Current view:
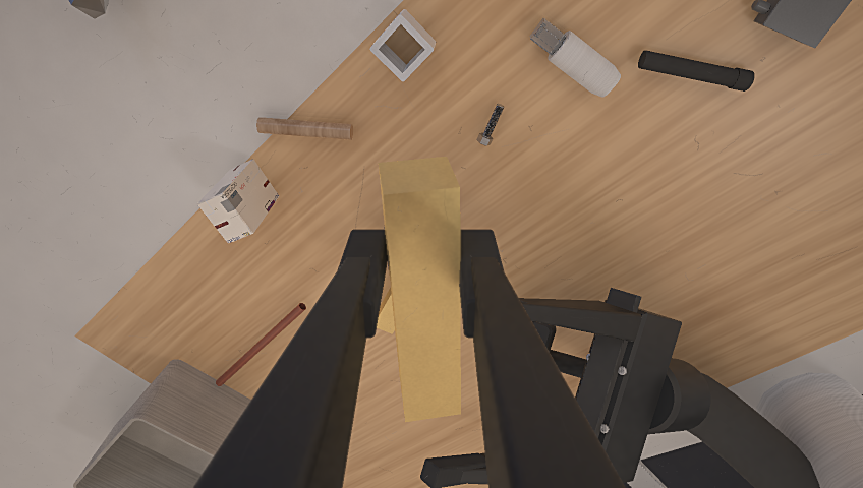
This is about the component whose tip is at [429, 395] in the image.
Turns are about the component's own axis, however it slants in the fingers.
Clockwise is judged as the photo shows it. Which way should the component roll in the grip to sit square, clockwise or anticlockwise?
Clockwise
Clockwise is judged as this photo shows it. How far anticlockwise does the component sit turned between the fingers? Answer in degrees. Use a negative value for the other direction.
8.5
